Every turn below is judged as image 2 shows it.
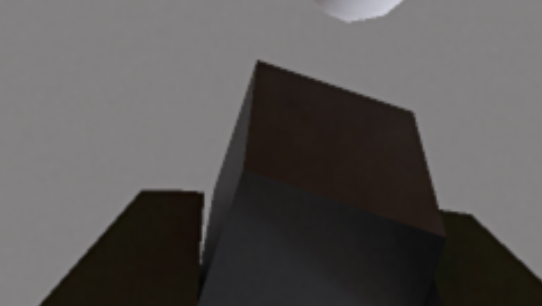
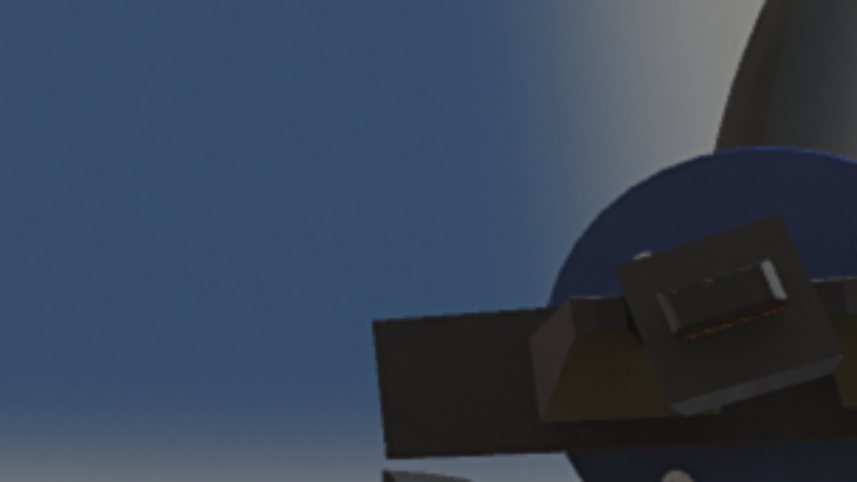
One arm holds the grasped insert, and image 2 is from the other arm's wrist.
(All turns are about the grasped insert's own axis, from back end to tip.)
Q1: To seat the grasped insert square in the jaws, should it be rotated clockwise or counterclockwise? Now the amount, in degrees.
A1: 14° clockwise
